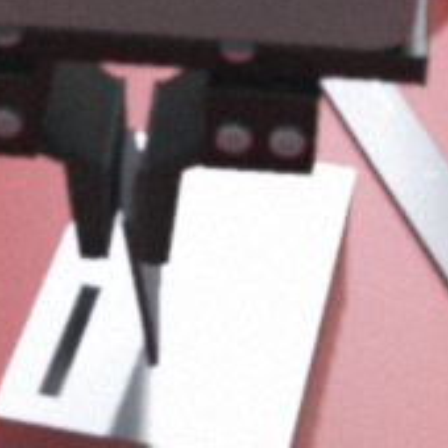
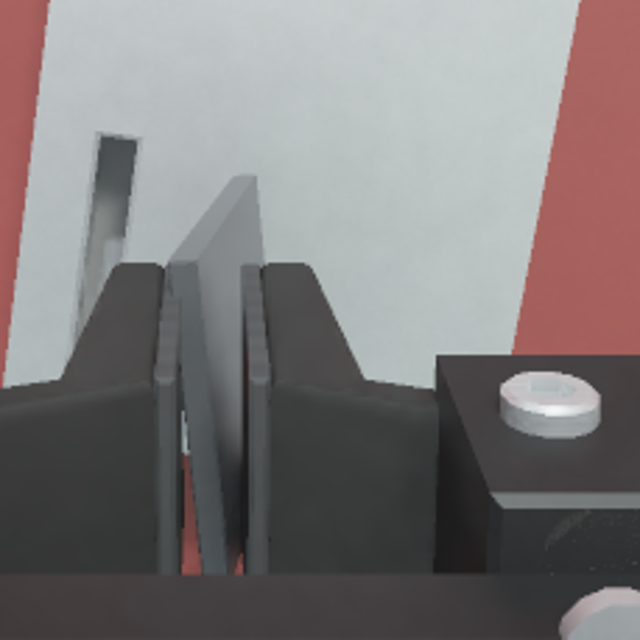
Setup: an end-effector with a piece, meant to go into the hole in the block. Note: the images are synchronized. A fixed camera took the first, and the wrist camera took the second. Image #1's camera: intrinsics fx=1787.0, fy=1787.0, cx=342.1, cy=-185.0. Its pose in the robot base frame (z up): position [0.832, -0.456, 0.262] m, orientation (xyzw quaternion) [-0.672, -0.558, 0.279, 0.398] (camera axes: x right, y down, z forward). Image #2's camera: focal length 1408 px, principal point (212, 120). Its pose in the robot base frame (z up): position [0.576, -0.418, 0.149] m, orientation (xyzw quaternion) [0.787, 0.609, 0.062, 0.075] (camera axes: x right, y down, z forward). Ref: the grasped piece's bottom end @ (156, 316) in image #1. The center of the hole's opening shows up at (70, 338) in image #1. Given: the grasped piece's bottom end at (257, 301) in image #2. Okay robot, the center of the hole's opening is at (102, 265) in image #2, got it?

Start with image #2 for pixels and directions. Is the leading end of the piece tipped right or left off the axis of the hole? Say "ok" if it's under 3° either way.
right

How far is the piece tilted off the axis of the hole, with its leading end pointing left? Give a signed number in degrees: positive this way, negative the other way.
-10

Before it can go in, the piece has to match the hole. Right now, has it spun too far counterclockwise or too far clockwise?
counterclockwise

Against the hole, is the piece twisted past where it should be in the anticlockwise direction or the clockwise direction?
anticlockwise

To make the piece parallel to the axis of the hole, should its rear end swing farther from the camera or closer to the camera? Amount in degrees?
farther, 2°

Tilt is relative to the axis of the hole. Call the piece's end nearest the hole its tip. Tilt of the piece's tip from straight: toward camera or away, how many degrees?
Away, 2°

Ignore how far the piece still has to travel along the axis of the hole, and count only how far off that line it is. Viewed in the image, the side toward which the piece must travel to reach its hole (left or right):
Left

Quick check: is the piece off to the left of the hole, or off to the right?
It's off to the right.

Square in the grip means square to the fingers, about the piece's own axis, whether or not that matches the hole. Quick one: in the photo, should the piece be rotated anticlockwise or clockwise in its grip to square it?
It should be rotated clockwise in its grip.

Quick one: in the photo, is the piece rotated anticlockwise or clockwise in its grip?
It's rotated anticlockwise in its grip.
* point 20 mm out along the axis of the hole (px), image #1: (69, 256)
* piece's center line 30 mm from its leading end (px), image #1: (129, 182)
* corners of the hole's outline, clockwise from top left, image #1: (82, 283), (101, 286), (58, 397), (37, 393)
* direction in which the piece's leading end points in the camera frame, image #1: [0.10, 0.87, 0.48]
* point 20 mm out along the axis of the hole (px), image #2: (85, 335)
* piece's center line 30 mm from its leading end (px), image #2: (204, 416)
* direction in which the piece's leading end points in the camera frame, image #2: [0.16, -0.15, 0.98]
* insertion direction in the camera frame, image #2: [-0.01, -0.19, 0.98]
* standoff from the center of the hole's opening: 8 mm
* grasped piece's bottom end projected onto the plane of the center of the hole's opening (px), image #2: (254, 275)
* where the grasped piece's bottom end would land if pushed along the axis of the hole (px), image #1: (155, 349)

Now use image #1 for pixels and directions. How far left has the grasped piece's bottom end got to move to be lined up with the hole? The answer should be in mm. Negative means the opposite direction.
15

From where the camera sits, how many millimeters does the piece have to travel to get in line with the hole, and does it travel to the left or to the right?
15 mm, to the left
